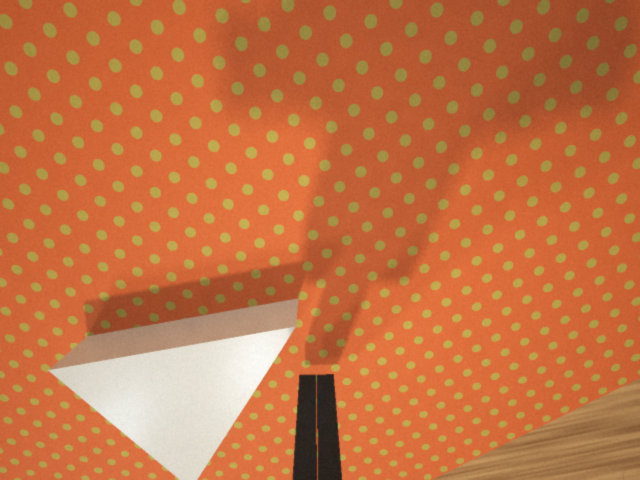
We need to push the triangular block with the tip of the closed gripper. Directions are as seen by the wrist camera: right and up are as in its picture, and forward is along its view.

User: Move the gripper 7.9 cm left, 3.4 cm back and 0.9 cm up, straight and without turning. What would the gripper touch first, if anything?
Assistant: The triangular block

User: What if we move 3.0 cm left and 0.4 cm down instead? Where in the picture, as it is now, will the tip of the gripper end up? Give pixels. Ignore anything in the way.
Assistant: (237, 395)
